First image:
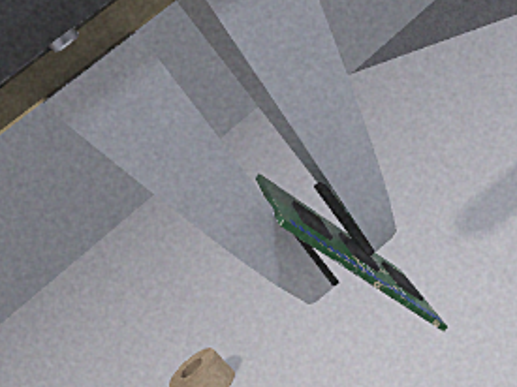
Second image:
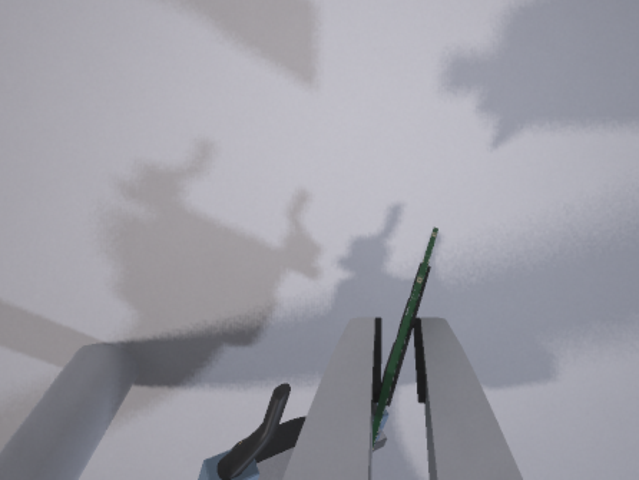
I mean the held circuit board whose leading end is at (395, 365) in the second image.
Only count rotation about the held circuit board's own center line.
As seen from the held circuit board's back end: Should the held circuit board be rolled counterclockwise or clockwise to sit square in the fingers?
counterclockwise
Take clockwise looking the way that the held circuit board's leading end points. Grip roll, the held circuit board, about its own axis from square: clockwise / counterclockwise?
clockwise
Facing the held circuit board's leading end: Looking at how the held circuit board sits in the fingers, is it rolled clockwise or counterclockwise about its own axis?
counterclockwise
